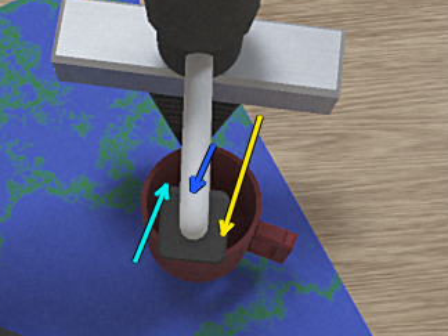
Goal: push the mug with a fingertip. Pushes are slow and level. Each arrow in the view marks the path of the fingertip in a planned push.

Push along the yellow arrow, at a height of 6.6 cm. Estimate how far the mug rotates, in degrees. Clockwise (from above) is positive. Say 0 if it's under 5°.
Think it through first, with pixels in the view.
The push goes from (260, 117) to (223, 233).
In the view, it goes mostly down.
The center of mass is at (206, 222). Projected to the push's height, it's at (209, 210).
The push's line passes right of the center of mass.
Pushing down, right of the center of mass, turns it clockwise.
Answer: 27
